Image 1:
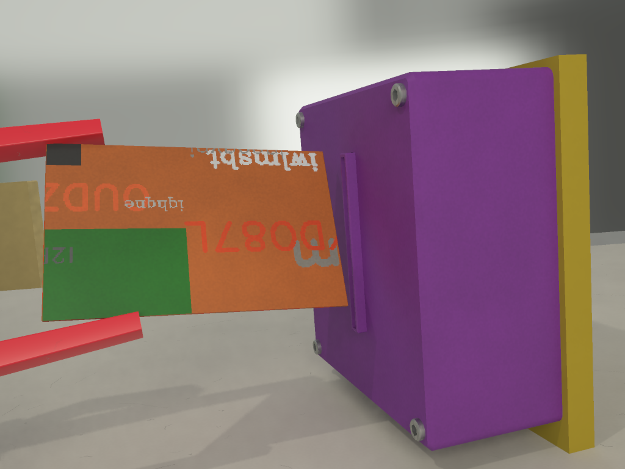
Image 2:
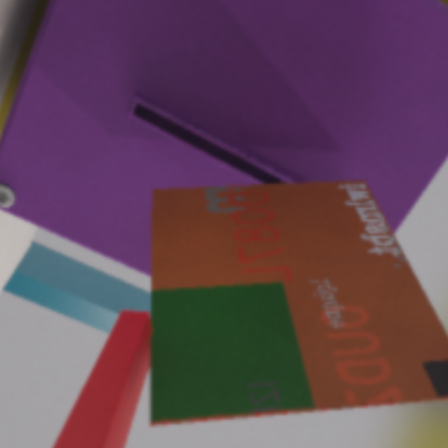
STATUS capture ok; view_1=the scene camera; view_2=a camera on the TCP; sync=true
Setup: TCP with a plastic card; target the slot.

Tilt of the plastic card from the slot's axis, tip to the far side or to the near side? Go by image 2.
Near side
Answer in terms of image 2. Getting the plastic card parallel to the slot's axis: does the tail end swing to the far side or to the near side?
Near side
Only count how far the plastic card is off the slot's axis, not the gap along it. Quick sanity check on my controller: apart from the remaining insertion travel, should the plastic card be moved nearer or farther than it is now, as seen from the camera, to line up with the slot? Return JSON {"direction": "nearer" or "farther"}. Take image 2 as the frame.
{"direction": "nearer"}
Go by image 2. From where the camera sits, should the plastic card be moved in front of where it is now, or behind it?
in front
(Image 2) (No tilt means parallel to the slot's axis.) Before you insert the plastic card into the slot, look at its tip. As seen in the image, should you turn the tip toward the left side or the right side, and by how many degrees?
The right side, 5 degrees
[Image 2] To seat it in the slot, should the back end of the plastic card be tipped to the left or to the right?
left
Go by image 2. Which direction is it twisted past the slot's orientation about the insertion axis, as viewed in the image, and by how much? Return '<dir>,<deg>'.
counterclockwise,29
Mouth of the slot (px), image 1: (348, 244)
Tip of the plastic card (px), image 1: (334, 225)
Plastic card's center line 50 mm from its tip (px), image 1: (175, 226)
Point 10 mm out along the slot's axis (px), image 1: (319, 247)
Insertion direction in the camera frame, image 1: [0.95, -0.11, 0.30]
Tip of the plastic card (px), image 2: (260, 185)
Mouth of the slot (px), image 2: (238, 163)
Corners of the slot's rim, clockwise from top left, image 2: (137, 102), (334, 207), (328, 217), (132, 113)
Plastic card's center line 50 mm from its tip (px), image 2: (288, 290)
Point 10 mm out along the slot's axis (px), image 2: (238, 177)
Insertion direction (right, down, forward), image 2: [-0.08, -0.57, 0.82]
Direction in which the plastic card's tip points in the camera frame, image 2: [-0.16, -0.60, 0.78]
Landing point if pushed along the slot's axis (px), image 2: (259, 178)
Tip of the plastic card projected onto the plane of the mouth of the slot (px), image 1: (348, 223)
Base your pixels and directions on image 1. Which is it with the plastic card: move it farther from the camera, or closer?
Move it farther from the camera, 1.9 mm.
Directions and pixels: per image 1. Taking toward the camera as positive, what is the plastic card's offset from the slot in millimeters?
1.9 mm
